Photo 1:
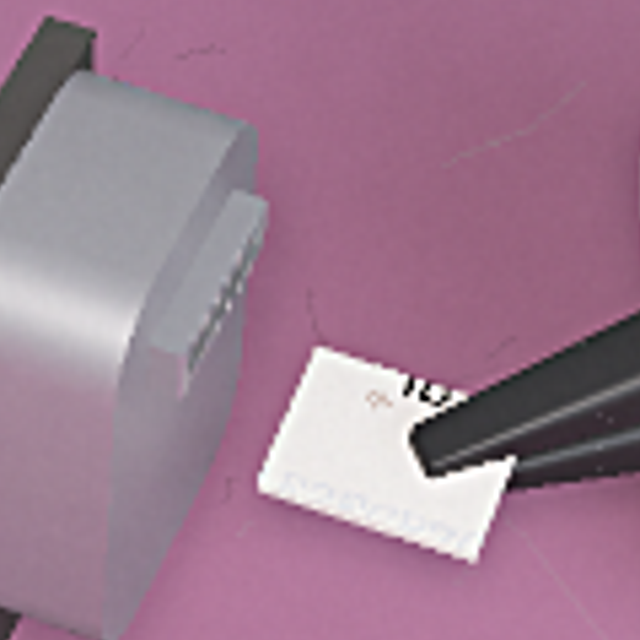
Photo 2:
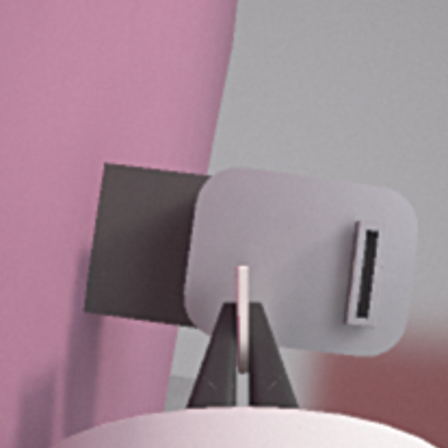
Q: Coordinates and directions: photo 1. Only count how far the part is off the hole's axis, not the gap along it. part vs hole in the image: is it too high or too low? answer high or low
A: low

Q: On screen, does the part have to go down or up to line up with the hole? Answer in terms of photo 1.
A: Up

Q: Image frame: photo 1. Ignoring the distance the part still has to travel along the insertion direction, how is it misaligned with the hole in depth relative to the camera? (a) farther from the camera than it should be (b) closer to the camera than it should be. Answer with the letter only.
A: a
